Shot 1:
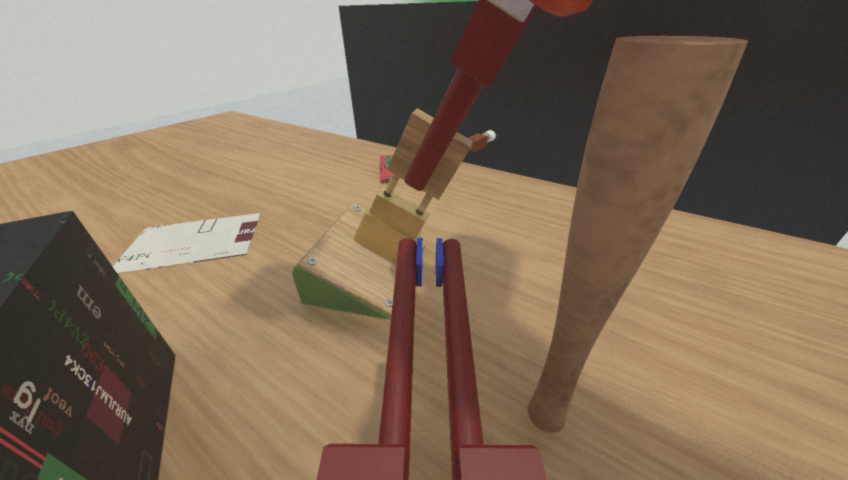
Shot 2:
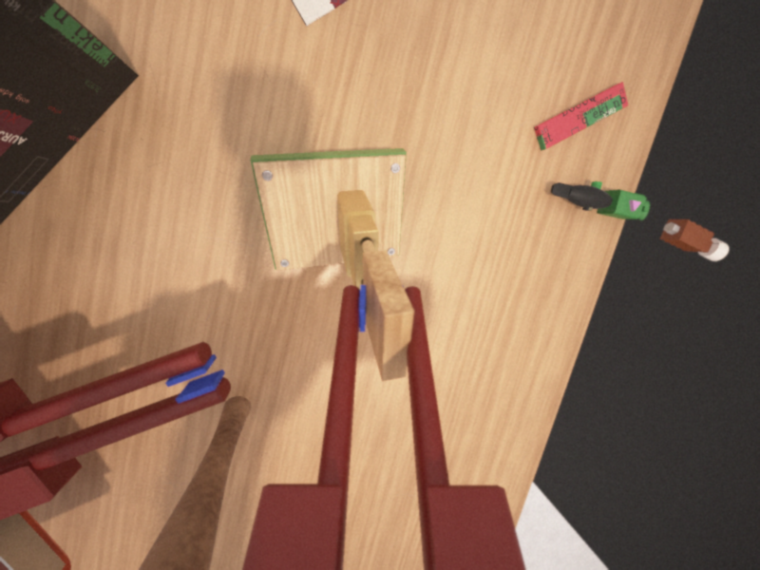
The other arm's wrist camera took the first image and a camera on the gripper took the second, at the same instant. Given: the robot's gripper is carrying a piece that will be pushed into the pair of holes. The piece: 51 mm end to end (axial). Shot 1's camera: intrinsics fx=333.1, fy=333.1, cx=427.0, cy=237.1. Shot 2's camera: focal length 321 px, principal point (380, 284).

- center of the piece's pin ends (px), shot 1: (404, 200)
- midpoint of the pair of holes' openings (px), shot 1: (404, 203)
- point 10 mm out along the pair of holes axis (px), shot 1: (410, 190)
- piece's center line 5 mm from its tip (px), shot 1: (408, 194)
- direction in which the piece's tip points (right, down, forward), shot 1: [-0.43, 0.68, 0.60]
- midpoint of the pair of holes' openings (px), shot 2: (366, 263)
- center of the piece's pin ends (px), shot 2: (367, 265)
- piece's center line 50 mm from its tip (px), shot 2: (395, 347)
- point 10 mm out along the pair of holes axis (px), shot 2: (370, 276)
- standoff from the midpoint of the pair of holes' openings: 1.7 mm
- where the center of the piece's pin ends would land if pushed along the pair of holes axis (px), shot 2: (366, 263)
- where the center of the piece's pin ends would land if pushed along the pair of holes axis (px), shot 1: (403, 202)

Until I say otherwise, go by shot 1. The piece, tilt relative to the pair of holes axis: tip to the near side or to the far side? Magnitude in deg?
0 degrees
